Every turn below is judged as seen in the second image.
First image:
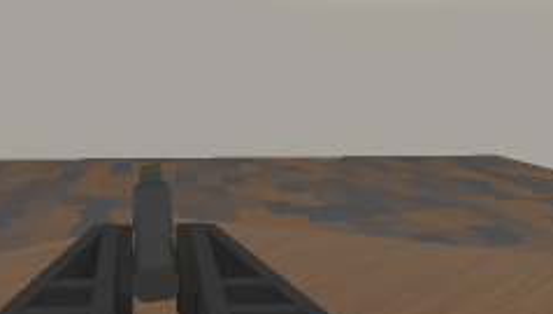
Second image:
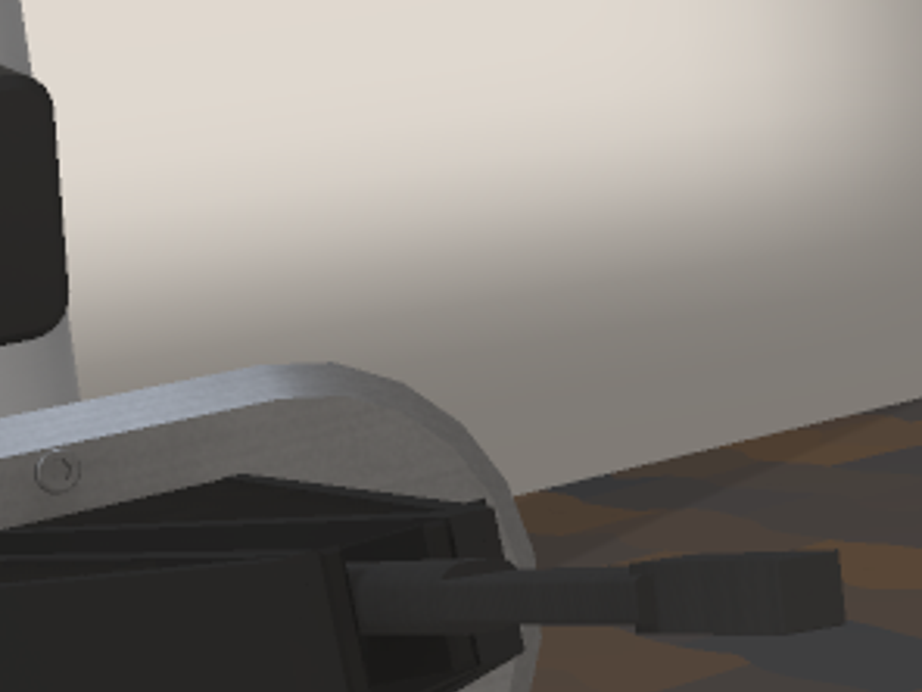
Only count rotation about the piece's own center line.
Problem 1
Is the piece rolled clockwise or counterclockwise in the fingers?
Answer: clockwise
